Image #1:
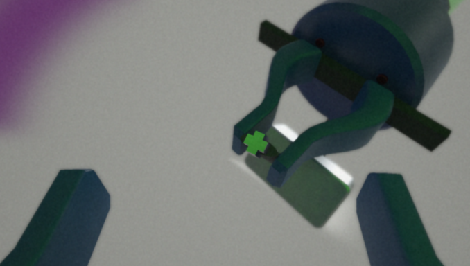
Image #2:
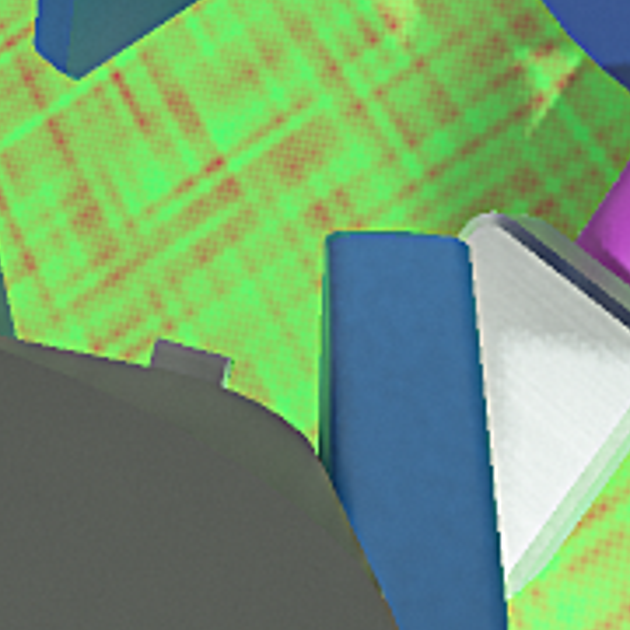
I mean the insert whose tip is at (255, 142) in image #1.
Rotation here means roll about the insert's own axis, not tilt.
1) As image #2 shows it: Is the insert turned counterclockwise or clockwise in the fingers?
clockwise
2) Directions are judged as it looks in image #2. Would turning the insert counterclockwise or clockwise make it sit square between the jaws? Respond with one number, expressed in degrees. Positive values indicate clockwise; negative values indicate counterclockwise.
-14
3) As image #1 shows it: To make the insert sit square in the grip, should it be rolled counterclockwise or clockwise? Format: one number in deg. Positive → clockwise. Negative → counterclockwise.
14
